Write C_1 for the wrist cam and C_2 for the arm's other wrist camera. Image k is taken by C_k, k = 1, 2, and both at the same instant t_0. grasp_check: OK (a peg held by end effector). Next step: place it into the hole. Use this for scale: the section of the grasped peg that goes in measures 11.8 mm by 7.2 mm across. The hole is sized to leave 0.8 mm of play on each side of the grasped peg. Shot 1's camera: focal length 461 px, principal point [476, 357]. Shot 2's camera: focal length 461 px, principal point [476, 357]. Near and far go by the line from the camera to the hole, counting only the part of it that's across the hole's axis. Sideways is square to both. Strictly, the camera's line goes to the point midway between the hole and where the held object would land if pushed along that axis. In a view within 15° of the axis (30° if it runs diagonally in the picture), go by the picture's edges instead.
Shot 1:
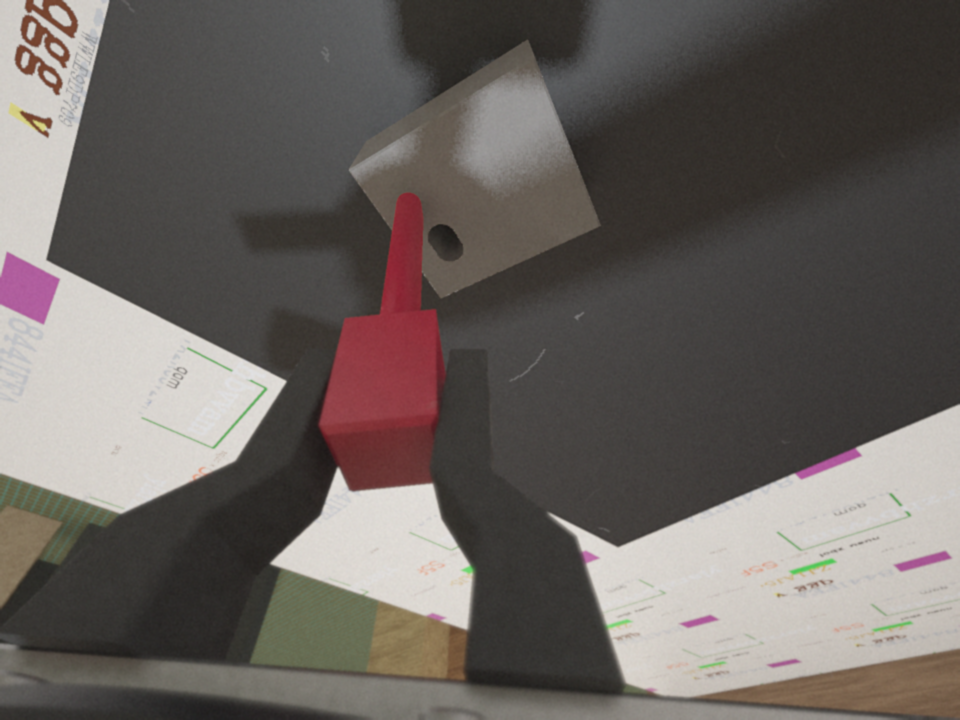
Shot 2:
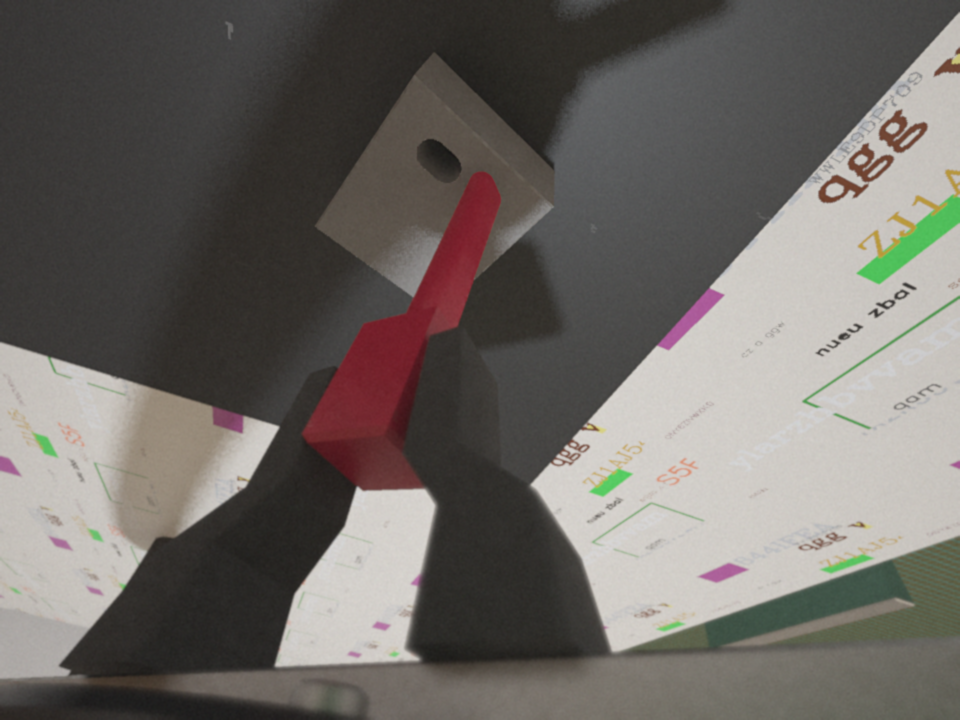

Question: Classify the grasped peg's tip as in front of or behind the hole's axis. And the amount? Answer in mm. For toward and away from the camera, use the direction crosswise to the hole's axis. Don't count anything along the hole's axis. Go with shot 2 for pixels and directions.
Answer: behind, 2 mm
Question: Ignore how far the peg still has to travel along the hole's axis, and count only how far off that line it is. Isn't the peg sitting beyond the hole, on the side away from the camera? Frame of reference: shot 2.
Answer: Yes
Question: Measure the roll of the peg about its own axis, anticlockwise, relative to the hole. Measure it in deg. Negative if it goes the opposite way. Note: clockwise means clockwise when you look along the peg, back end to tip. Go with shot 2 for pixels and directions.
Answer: -25
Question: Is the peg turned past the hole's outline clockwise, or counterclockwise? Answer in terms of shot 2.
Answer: clockwise
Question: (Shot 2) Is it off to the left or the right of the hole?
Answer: right
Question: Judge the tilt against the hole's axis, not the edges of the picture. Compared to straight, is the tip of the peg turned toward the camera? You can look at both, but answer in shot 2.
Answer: Yes
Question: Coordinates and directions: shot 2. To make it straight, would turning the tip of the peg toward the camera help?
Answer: No
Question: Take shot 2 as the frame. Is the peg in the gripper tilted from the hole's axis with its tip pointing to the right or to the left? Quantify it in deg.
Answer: right, 3 degrees
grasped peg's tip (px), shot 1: [410, 212]
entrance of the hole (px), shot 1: [445, 243]
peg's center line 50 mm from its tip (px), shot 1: [401, 311]
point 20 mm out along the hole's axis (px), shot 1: [440, 278]
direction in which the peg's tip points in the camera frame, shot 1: [-0.07, -0.66, 0.75]
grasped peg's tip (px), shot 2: [485, 191]
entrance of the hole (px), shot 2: [439, 161]
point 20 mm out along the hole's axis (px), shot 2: [423, 193]
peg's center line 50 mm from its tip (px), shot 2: [438, 305]
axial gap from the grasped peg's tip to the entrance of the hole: 2 mm
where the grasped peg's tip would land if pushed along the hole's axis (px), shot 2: [486, 188]
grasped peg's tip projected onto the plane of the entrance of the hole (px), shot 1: [411, 209]
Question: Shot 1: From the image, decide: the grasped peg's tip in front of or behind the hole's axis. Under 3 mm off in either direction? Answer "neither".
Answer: in front
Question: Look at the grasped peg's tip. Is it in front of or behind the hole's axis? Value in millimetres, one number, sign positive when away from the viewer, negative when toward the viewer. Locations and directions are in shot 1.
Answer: -8
